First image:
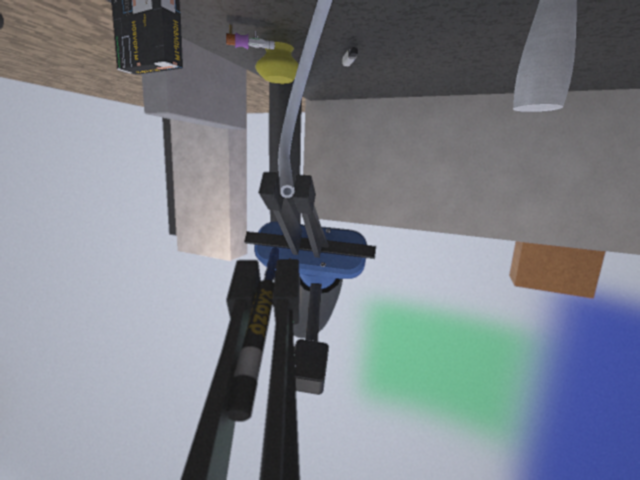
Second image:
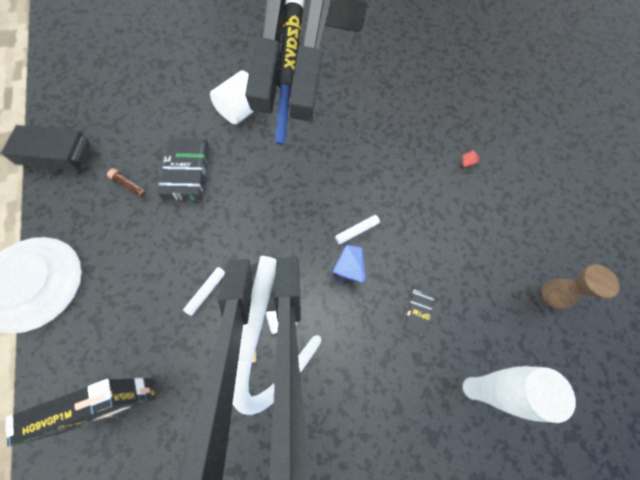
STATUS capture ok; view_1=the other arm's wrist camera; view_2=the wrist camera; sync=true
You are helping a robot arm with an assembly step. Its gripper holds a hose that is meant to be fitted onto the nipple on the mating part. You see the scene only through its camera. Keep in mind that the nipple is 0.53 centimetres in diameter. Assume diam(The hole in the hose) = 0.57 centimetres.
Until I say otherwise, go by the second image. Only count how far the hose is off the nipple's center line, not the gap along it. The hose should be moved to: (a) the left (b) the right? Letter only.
a

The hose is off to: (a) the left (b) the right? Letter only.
b

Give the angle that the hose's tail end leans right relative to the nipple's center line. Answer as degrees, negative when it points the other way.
-9

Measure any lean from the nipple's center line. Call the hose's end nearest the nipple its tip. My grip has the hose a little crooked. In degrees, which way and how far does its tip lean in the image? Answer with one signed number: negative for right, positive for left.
-9°

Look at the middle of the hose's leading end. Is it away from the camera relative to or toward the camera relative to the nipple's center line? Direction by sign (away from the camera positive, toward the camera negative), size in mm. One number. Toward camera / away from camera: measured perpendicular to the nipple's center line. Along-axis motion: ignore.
6.4

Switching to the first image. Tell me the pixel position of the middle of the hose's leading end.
x=287, y=191

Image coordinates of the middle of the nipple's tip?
x=275, y=250

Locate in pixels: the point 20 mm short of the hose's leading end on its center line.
x=285, y=178

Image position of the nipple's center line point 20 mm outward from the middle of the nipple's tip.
x=280, y=228

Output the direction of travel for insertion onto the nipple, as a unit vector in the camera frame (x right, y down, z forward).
[-0.04, 0.59, -0.81]

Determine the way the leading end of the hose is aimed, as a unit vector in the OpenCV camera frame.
[0.12, 0.58, -0.80]

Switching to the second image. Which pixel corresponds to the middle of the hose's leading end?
x=270, y=258

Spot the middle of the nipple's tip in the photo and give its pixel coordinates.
x=279, y=143

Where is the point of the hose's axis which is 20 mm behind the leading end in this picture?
x=259, y=298

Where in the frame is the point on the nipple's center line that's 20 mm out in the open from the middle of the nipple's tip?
x=275, y=186

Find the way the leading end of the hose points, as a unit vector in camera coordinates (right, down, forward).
[0.26, -0.96, 0.00]

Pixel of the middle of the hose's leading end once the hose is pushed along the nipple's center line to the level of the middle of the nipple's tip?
x=282, y=147

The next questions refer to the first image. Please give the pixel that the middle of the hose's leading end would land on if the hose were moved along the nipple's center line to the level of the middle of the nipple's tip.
x=275, y=240
